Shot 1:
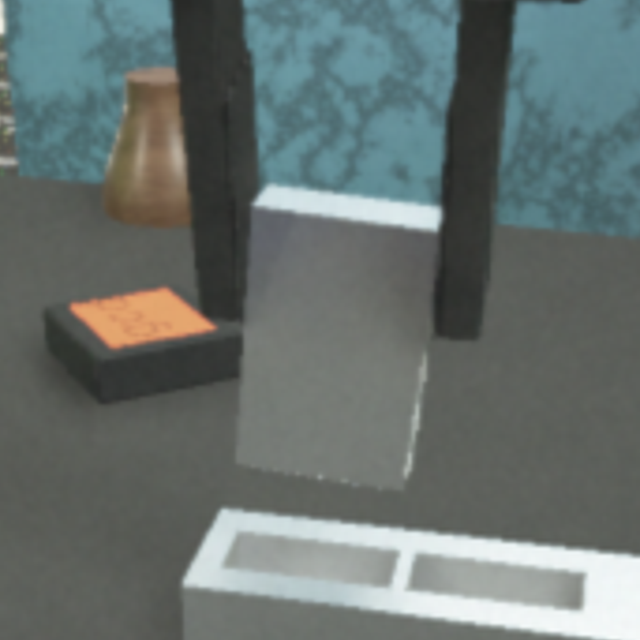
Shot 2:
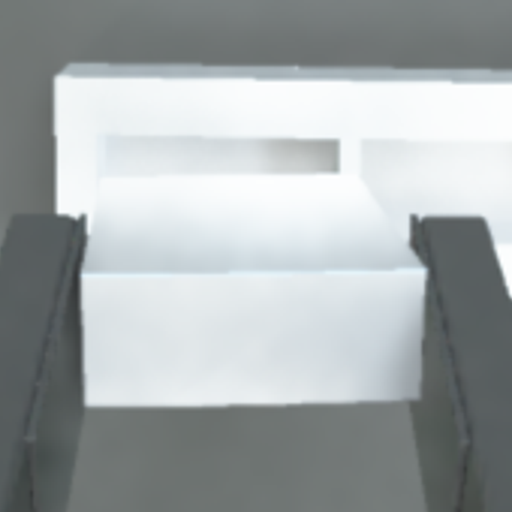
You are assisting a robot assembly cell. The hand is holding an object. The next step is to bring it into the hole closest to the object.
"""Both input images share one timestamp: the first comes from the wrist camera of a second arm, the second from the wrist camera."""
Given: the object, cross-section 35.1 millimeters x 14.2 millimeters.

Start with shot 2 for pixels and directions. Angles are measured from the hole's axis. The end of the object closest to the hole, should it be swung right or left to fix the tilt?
It should be swung right.
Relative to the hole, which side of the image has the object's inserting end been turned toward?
Left
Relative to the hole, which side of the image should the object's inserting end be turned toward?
Right
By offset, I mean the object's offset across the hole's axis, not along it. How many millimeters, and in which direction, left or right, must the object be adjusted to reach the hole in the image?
2.2 mm, left
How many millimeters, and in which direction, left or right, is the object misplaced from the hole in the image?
2.2 mm, right
